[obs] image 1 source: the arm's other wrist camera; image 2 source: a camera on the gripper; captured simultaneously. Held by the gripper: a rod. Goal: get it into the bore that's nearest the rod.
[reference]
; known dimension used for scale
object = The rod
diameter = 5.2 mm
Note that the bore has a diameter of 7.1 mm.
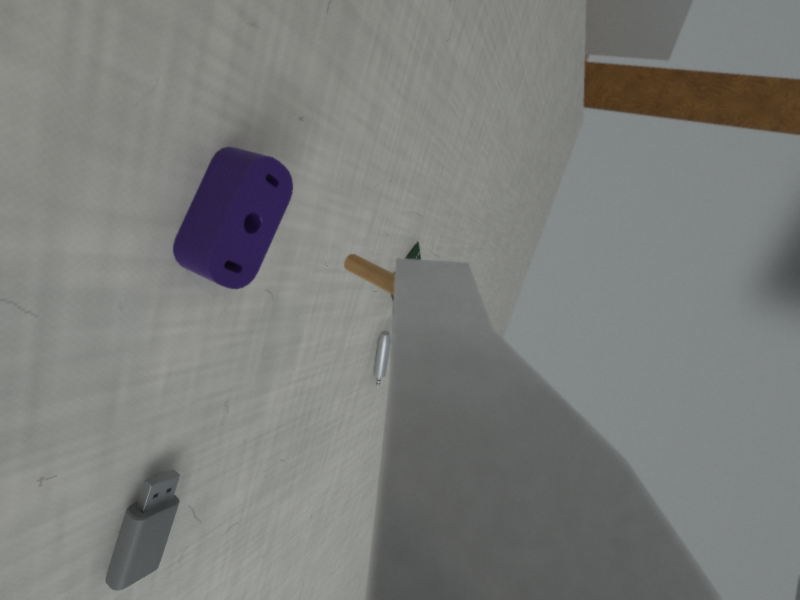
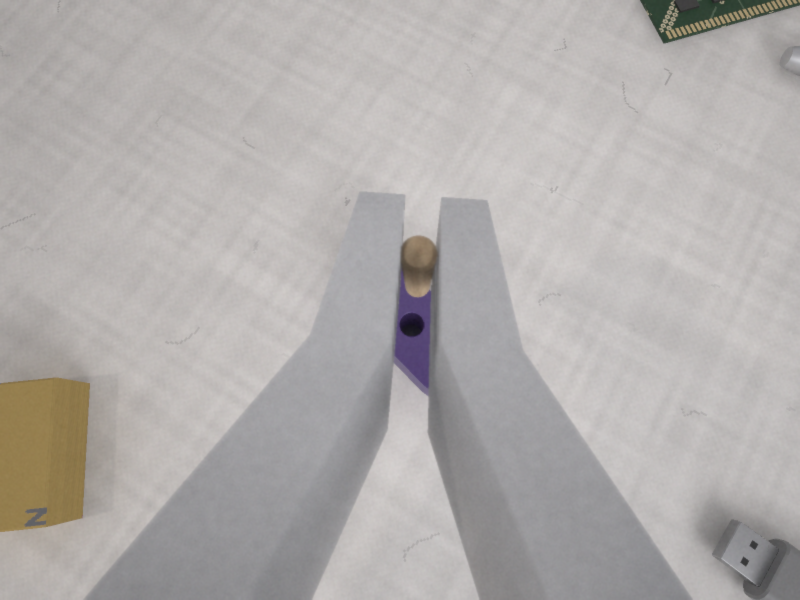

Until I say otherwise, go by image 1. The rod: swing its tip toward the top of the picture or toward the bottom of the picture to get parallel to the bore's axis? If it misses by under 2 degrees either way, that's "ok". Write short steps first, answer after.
Tip at [349, 261]
10 mm back along its center line: [373, 273]
If it were straight, that would be at [377, 271]
The difference has a component of 3.3 px toward the bottom of the picture
At about 3.55 px/mm, that's 3.3 / 3.55 = 0.9 mm
Its back end leans asin(0.9 / 10) = 5° that way, so its tip points toward the top of the picture
=> Down

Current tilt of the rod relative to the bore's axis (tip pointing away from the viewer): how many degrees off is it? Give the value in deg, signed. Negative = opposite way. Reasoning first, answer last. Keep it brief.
Tip at [349, 261]
10 mm back along its center line: [373, 273]
If it were straight, that would be at [377, 271]
The difference has a component of 2.7 px toward the viewer
At about 1.69 px/mm, that's 2.7 / 1.69 = 1.6 mm
Its back end leans asin(1.6 / 10) = 9° that way, so its tip points away from the viewer
=> +9
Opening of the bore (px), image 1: [253, 223]
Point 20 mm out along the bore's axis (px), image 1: [297, 239]
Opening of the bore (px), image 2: [411, 324]
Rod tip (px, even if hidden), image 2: [417, 285]
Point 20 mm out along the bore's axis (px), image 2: [413, 307]
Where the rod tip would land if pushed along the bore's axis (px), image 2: [413, 326]
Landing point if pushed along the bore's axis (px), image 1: [252, 225]
